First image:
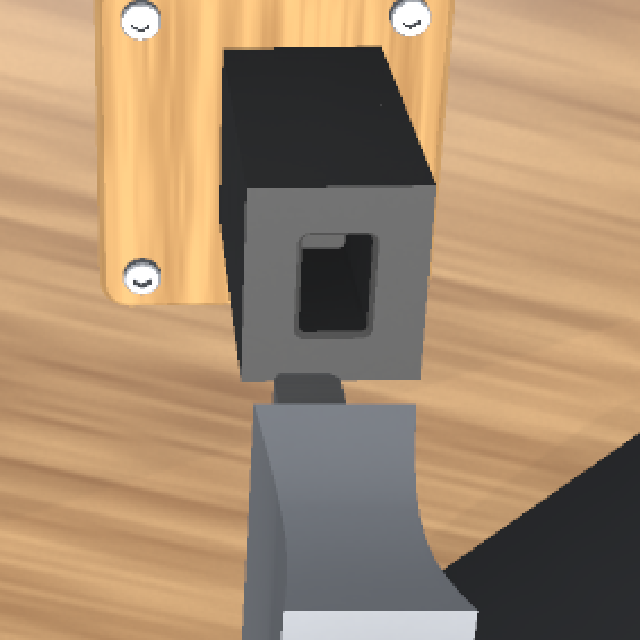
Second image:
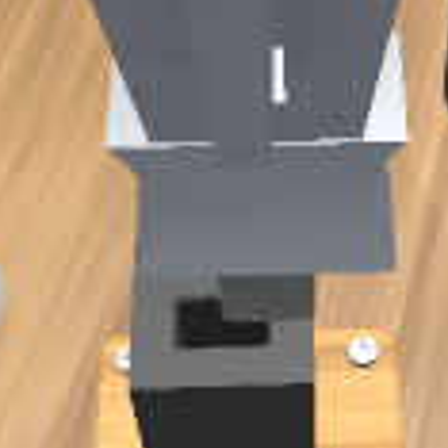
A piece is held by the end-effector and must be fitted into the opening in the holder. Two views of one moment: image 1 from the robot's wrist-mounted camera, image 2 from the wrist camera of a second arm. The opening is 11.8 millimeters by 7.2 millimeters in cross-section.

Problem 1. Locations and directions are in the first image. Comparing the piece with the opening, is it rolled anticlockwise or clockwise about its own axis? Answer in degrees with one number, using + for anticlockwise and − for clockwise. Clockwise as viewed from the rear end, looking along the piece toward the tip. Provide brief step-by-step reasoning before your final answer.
Across its tip, its midline runs from [274, 411] to [329, 411]
Matched to the opening, that would run from [274, 412] to [329, 411]
So it's rolled about 1° clockwise
Answer: -1
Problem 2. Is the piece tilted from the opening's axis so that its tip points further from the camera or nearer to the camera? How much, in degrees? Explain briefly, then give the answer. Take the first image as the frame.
Tip at [302, 411]
20 mm back along its center line: [330, 561]
If it were straight, that would be at [330, 561]
The difference has a component of 0.0 px nearer to the camera
At about 8.98 px/mm, that's 0.0 / 8.98 = 0.0 mm
Its rear end leans asin(0.0 / 20) = 0° that way
Answer: 0°
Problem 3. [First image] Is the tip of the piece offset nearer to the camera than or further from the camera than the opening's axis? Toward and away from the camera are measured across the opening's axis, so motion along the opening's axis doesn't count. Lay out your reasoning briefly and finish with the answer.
The first image: tip at [302, 411], opening at [335, 286]
The second image: tip at [269, 302], opening at [221, 320]
Let g be the gap along the axis, d the offset away from the first image's camera, and s the offset to the right in the first image
s ≈ -5.9 mm
In the first image it looks 11.0 mm out along the axis: 0.57 g + 0.82 d + 0.03 s = 11.0
In the second image it looks 5.9 mm across the axis (right is positive): 0.99 d - 0.11 s = 5.9
Solving: g = 12.0 mm, d = 5.3 mm
Answer: Further
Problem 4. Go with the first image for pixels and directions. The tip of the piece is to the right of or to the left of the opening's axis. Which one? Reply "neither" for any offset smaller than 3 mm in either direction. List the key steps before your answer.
Tip at [302, 411], opening at [335, 286]
Gap along the axis ≈ 11.9 mm
Pushed straight in, it lands at [288, 339]
Its miss has a component of 57.4 px to the left
Scale that way ≈ 9.69 px/mm
Offset = 57.4 / 9.69 = 5.9 mm
Answer: Left
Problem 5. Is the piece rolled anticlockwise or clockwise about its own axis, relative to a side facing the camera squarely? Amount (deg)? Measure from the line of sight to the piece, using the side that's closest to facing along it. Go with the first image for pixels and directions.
Clockwise, 12°
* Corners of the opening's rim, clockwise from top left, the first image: [303, 238], [374, 237], [367, 334], [298, 335]
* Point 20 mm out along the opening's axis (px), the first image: [366, 411]
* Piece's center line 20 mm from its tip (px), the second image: [263, 206]
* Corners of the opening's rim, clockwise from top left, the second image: [176, 298], [267, 295], [268, 343], [175, 346]
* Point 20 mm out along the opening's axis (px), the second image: [211, 234]
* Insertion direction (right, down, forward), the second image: [0.02, 0.58, 0.82]
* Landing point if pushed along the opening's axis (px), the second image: [272, 350]
